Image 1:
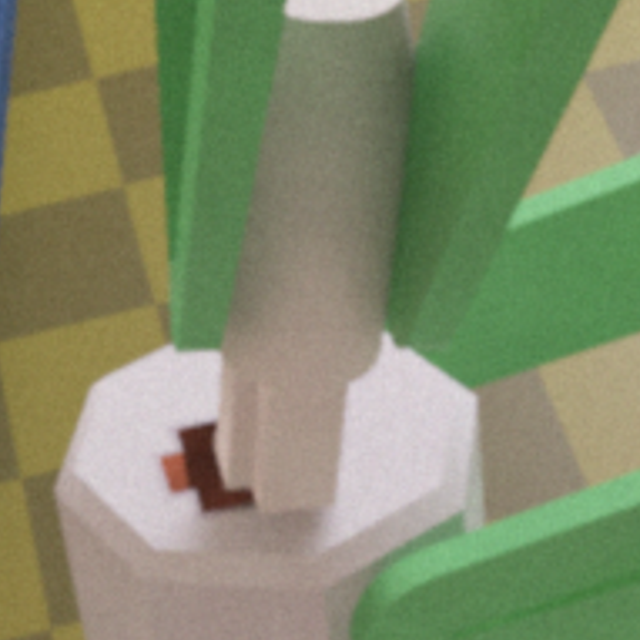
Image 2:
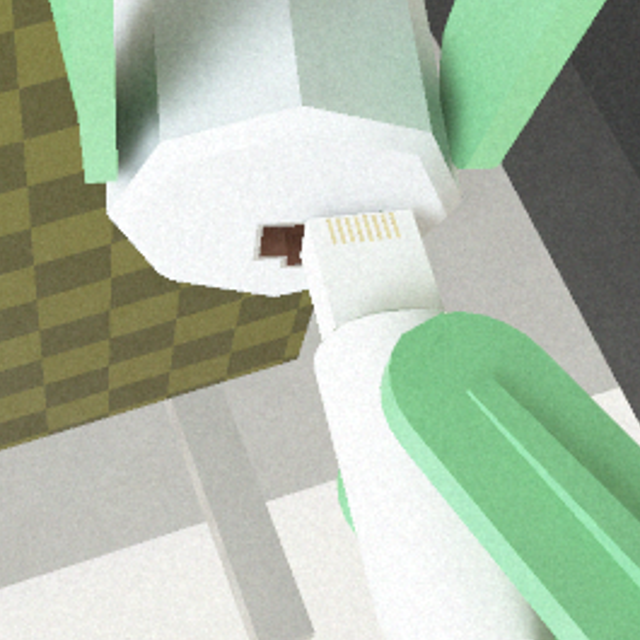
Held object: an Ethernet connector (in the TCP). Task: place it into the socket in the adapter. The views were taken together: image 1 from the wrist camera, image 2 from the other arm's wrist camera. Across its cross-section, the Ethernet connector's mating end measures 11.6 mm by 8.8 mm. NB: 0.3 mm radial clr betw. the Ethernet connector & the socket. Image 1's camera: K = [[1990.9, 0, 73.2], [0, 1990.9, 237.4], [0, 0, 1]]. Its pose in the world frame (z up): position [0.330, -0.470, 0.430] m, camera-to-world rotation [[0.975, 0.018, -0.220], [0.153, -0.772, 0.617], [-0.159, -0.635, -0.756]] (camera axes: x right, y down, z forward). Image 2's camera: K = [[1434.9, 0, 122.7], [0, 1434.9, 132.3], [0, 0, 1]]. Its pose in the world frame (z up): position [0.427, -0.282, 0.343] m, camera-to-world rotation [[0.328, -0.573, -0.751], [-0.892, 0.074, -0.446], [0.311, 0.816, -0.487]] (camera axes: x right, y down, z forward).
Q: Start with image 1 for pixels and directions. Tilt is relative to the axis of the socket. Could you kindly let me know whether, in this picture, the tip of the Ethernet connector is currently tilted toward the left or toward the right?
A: The tip is tilted toward the left.
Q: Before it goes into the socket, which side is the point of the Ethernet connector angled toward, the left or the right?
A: It's angled toward the left.
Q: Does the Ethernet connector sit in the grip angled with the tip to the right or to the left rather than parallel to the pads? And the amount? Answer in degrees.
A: 0°
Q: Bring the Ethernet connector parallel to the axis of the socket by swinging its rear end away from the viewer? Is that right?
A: Yes
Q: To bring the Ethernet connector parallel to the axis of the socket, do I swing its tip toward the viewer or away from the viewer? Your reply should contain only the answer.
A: Toward
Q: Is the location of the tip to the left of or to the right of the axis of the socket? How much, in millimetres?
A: 5 mm right
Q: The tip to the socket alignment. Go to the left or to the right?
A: Left
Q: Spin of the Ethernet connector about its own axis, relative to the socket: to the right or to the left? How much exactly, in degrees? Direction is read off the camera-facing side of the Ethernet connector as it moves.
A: 2° left
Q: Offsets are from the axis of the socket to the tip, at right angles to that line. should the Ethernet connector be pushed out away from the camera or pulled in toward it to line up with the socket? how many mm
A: pushed out away from the camera, 3 mm
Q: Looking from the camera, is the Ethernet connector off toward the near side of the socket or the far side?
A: Near side
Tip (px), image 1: [283, 465]
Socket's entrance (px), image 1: [227, 461]
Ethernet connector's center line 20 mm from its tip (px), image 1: [297, 287]
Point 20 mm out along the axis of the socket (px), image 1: [200, 280]
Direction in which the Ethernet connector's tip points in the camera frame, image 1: [0.00, 0.80, 0.61]
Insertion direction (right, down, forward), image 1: [0.16, 0.82, 0.54]
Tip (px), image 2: [354, 231]
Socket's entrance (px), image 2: [314, 239]
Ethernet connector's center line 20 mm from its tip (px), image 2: [400, 386]
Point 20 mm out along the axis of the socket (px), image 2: [335, 405]
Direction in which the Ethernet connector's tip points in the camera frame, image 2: [-0.12, -0.74, 0.66]
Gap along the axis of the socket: 1 mm
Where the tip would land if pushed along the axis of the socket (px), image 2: [353, 219]
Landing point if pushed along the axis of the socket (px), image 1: [284, 478]
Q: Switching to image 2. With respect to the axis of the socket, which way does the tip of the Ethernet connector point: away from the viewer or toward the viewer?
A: Away
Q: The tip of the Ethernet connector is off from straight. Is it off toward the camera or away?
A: away
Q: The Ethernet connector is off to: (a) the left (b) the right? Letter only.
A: b
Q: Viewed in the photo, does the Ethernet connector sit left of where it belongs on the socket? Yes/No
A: No
